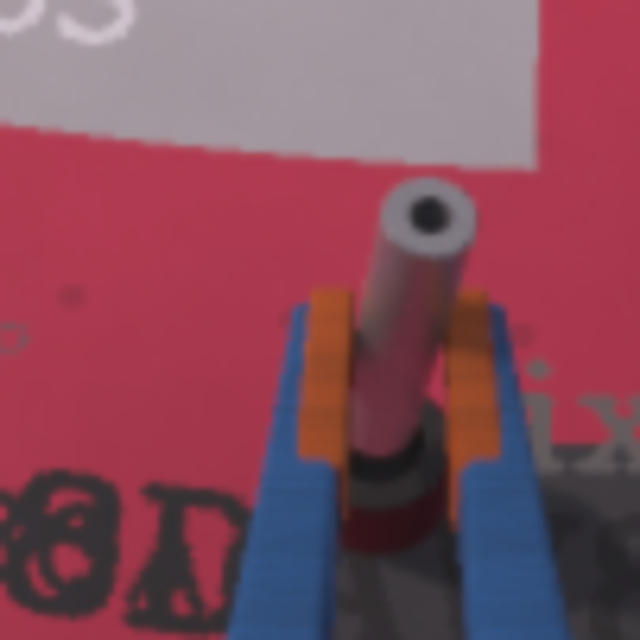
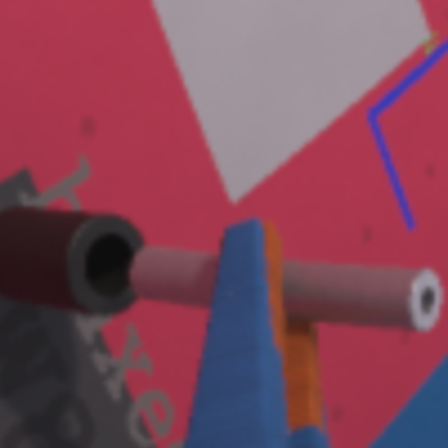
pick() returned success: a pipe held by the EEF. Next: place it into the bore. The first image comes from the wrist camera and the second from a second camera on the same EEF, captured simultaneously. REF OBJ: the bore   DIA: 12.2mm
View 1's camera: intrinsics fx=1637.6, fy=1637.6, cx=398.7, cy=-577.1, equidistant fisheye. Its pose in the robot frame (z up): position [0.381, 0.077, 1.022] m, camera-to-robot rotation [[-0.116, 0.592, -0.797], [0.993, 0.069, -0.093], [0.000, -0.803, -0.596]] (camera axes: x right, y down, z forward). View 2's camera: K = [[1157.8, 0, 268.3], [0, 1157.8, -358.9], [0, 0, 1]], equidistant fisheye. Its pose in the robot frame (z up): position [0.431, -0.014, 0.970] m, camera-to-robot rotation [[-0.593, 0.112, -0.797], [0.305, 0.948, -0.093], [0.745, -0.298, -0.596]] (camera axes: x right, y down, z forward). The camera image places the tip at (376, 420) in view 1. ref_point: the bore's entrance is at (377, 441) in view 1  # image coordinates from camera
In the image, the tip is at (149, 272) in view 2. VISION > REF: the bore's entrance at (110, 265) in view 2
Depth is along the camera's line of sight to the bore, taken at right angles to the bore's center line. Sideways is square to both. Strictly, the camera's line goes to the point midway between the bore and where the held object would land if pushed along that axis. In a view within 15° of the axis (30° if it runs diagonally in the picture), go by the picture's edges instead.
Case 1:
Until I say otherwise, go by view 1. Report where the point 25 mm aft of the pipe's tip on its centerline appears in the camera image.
(399, 336)
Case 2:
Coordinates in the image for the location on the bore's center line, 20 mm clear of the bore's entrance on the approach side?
(375, 393)
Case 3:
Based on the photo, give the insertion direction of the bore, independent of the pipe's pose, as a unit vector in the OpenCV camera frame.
[0.00, 0.80, 0.60]
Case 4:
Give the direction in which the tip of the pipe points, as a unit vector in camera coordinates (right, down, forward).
[-0.11, 0.85, 0.52]
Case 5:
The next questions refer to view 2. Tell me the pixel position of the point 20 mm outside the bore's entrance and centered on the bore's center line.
(188, 274)
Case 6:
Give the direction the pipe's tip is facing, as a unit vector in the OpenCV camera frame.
[-0.83, 0.21, 0.52]
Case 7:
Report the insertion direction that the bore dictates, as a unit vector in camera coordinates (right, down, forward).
[-0.75, 0.30, 0.60]
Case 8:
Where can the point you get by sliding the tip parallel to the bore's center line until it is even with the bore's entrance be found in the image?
(108, 267)
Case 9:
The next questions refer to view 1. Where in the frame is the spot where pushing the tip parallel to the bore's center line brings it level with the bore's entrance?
(377, 445)
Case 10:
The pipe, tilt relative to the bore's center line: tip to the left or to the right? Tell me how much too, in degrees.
7° left
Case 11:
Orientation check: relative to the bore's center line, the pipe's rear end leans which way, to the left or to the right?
right
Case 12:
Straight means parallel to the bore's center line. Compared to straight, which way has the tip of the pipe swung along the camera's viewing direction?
Toward the camera
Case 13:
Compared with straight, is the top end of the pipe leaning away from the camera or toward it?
Away
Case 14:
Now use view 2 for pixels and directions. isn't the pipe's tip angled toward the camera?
yes
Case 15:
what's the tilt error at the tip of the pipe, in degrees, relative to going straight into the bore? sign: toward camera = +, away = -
+8°
